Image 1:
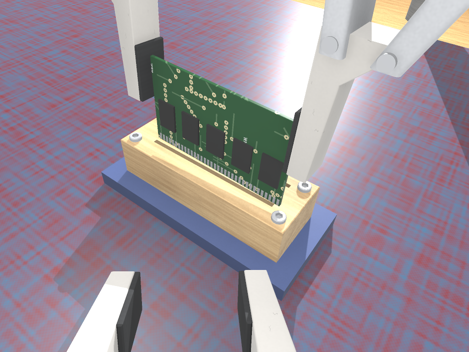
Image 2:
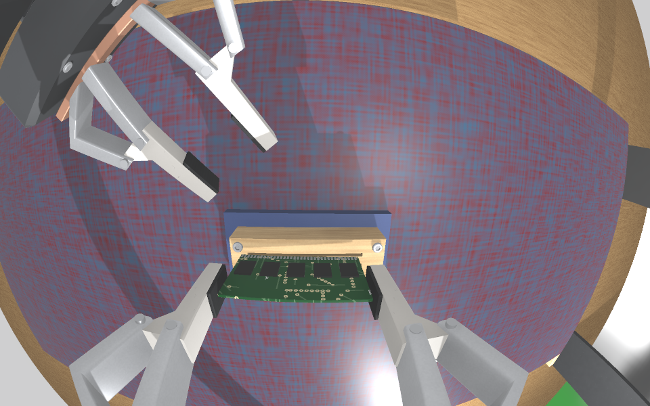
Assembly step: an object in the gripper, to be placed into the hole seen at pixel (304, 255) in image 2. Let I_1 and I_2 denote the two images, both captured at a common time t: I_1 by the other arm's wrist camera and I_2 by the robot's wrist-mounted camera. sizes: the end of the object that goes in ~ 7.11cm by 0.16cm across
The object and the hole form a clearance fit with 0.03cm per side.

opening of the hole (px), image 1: (209, 170)
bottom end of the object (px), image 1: (215, 168)
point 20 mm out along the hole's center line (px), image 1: (209, 136)
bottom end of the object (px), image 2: (299, 257)
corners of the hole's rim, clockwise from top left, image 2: (248, 252), (361, 253), (360, 256), (249, 255)
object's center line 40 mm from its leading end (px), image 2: (293, 296)
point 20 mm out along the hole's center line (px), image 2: (304, 271)
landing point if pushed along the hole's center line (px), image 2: (299, 255)
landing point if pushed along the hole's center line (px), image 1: (214, 173)
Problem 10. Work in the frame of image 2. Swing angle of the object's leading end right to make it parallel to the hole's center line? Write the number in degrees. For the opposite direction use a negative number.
-1.8
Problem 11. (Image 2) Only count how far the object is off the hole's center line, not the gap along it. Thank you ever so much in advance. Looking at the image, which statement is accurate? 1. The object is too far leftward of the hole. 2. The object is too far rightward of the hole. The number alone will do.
1
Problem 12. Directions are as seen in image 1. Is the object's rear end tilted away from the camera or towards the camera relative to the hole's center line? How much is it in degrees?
towards, 1.4°
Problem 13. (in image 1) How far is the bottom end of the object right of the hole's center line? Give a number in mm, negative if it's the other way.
3
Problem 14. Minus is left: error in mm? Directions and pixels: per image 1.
3 mm
